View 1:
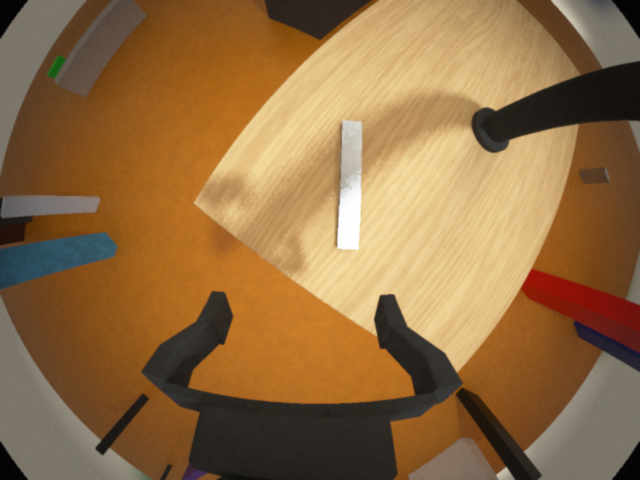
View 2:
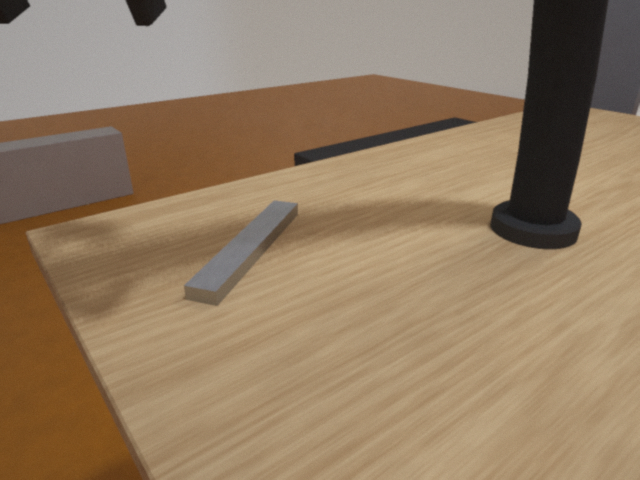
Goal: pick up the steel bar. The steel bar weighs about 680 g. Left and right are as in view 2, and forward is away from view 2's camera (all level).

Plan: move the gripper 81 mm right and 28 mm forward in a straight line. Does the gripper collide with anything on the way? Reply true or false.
false
